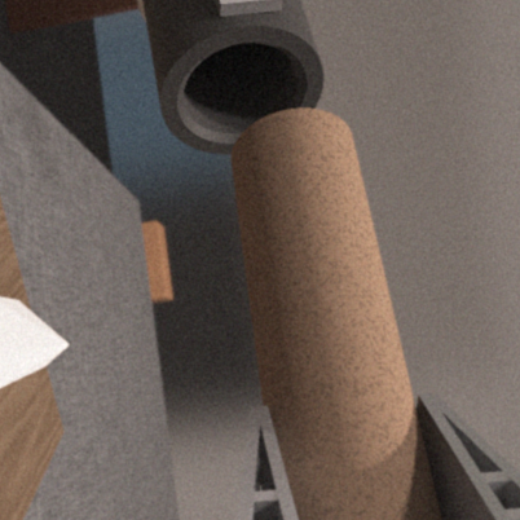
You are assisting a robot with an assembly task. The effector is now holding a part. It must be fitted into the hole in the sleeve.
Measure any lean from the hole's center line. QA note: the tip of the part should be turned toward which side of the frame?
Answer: Left

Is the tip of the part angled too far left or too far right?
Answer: Too far right

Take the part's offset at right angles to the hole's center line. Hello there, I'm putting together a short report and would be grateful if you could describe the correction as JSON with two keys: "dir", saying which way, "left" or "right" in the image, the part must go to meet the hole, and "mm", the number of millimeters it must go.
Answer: {"dir": "left", "mm": 9}

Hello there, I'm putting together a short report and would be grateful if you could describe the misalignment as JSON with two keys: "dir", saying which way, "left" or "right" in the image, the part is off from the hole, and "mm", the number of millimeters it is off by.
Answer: {"dir": "right", "mm": 9}

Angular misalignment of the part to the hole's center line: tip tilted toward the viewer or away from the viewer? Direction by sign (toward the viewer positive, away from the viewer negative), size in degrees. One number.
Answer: 0
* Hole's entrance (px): [242, 96]
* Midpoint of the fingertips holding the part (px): [341, 429]
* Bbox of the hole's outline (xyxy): [184, 48, 299, 138]
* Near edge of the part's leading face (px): [281, 110]
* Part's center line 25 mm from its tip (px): [306, 233]
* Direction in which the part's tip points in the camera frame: [-0.08, -0.88, 0.47]
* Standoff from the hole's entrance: 24 mm
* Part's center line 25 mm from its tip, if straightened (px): [313, 231]
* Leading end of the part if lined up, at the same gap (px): [258, 162]
